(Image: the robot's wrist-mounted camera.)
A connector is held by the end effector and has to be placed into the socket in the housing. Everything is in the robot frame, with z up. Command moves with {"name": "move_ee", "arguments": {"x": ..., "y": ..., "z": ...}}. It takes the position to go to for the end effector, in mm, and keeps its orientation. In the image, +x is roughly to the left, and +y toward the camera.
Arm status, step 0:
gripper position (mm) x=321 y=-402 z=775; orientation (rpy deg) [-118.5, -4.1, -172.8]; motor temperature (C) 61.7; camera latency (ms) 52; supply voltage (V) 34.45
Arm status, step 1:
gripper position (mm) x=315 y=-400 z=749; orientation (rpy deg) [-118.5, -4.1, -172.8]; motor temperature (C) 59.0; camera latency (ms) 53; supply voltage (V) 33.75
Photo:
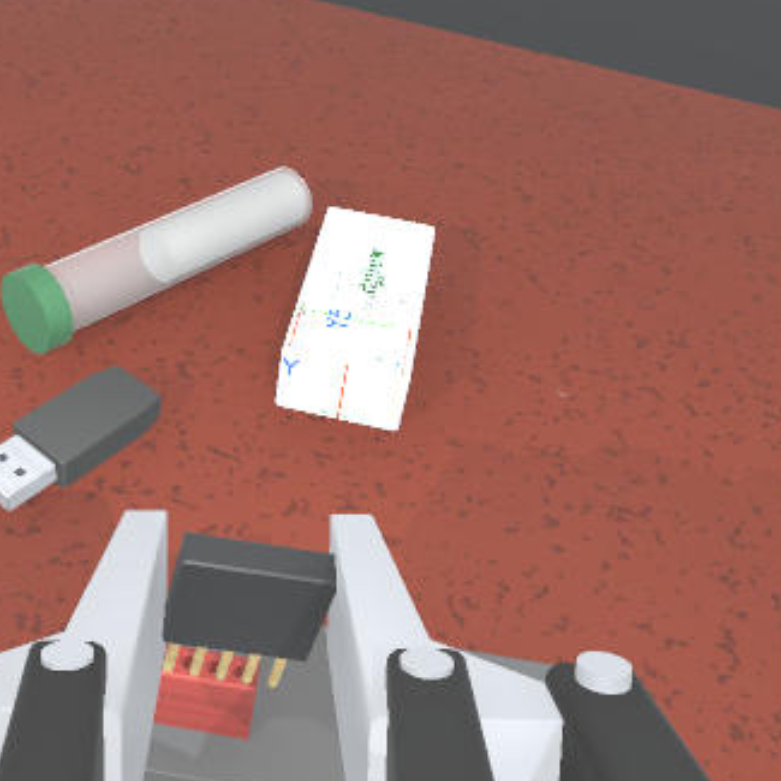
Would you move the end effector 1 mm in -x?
{"name": "move_ee", "arguments": {"x": 314, "y": -400, "z": 749}}

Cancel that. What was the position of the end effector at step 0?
x=321 y=-402 z=775

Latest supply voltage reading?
33.75 V

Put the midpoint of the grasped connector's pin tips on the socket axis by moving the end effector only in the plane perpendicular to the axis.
{"name": "move_ee", "arguments": {"x": 320, "y": -402, "z": 749}}
